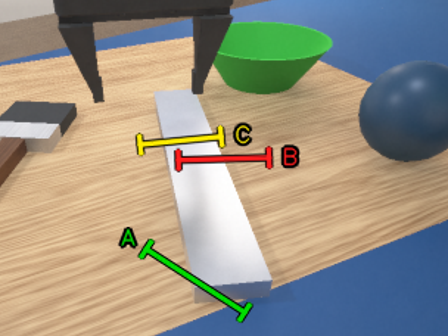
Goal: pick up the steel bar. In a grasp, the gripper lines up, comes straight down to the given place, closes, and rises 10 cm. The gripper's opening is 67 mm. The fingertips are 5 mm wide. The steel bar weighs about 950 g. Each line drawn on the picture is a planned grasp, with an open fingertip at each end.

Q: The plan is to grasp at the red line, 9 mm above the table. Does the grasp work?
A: No.
